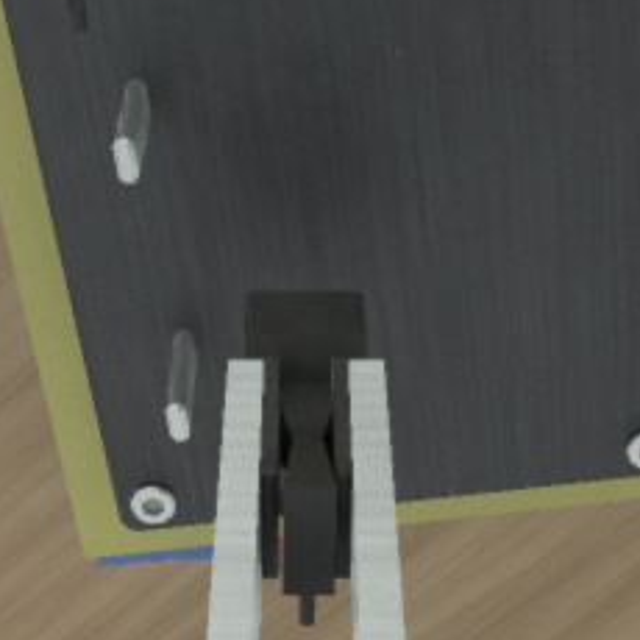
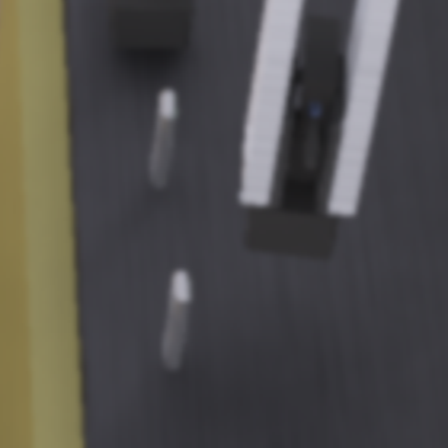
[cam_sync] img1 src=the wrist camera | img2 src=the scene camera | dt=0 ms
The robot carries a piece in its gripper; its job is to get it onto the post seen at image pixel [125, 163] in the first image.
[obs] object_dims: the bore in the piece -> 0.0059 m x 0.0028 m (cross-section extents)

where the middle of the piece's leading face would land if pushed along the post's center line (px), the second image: [287, 229]
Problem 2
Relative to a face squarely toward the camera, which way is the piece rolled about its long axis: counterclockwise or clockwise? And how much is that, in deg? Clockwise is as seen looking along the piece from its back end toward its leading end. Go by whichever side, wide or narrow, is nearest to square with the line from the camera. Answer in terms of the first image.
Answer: clockwise, 2°
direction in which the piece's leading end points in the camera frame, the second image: [-0.04, 0.72, 0.69]
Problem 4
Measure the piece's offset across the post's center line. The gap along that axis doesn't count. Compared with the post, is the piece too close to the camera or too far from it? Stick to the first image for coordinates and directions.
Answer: Too far
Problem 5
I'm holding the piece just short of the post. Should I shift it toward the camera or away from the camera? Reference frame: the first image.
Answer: I should shift it toward the camera.
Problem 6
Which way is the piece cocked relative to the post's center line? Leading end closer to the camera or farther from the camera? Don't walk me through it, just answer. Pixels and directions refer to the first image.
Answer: farther
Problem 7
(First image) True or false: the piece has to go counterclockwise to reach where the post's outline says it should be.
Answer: True.
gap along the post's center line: 4.1 mm
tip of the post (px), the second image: [169, 101]
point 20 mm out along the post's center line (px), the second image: [180, 23]
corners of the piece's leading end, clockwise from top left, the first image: [246, 289], [362, 289], [359, 414], [247, 414]
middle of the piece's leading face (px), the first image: [303, 353]
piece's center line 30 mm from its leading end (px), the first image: [308, 490]
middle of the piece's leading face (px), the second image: [290, 213]
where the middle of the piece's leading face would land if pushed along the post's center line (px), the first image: [303, 336]
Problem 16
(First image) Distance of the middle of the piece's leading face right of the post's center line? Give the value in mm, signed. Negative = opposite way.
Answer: 21.9
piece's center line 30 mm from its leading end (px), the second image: [314, 89]
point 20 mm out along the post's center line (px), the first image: [109, 240]
